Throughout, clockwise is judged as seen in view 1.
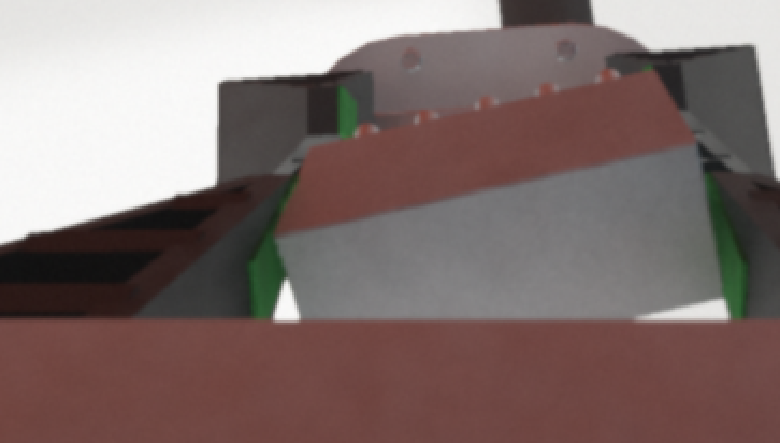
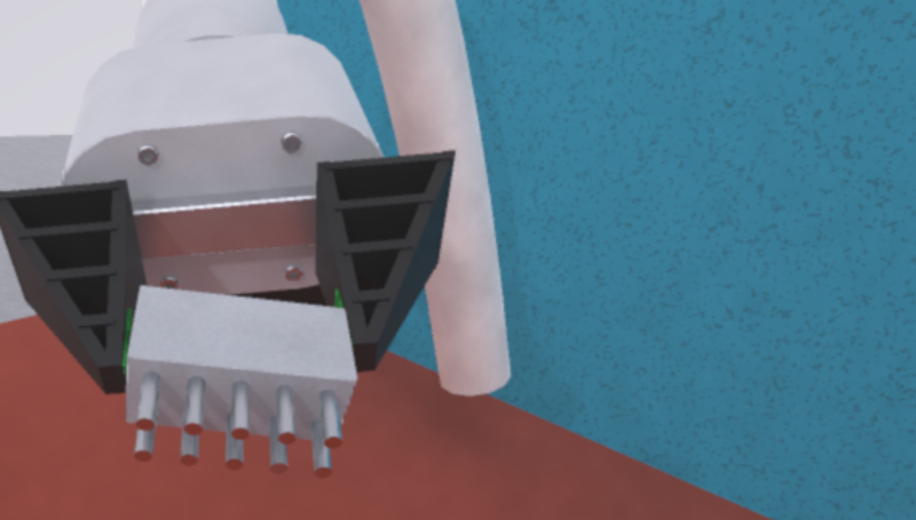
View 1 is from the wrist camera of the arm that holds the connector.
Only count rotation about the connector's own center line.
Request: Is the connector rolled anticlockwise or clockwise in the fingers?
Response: Anticlockwise

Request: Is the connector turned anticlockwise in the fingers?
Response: Yes
